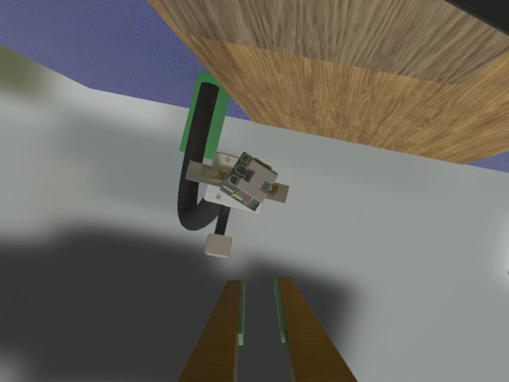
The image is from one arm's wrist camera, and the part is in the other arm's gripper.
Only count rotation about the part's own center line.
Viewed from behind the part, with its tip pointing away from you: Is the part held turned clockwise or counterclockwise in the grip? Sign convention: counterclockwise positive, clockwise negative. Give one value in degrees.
18
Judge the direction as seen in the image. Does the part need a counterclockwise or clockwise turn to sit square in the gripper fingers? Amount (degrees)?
18° counterclockwise
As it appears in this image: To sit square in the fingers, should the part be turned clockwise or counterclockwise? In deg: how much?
18° counterclockwise
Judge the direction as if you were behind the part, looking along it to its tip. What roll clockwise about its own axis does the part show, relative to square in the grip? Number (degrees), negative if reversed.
-18
